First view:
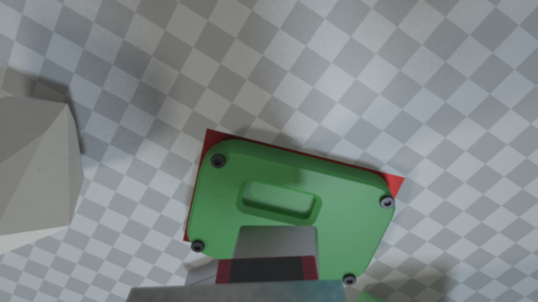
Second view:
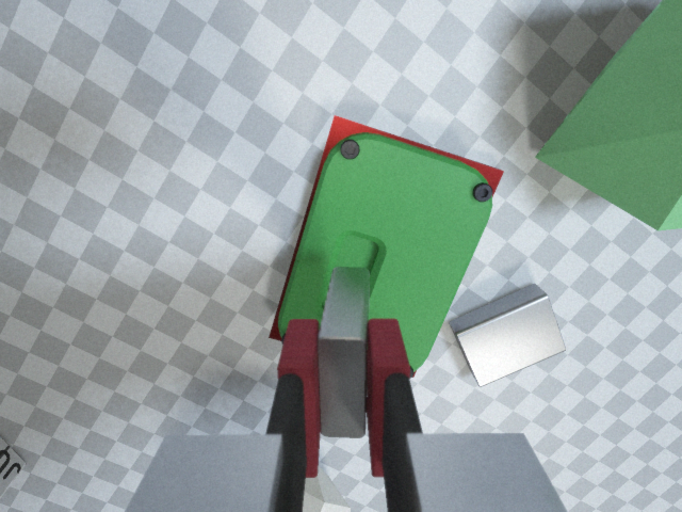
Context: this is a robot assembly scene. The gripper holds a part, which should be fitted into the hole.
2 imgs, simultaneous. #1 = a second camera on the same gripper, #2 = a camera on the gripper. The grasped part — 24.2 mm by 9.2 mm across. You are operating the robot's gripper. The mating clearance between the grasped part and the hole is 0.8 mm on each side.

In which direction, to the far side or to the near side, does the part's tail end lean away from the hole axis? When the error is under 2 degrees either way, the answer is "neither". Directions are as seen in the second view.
Far side
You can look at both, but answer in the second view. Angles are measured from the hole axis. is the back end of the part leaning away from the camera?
yes
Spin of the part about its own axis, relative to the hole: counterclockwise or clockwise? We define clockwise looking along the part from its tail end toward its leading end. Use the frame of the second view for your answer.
Counterclockwise
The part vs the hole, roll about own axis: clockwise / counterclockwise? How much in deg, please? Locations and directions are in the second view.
18 degrees counterclockwise
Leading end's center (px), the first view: (278, 237)
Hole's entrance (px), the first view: (278, 203)
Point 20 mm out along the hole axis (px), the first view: (278, 240)
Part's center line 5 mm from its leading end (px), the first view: (277, 247)
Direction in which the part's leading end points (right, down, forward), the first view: [0.09, -0.39, 0.92]
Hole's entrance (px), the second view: (349, 280)
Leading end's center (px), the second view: (350, 309)
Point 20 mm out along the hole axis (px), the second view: (350, 311)
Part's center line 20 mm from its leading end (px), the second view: (345, 356)
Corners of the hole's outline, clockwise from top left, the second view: (345, 235), (381, 246), (353, 322), (319, 313)
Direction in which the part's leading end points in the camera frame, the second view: [0.08, -0.40, 0.92]
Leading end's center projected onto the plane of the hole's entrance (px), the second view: (350, 281)
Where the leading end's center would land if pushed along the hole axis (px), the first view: (278, 204)
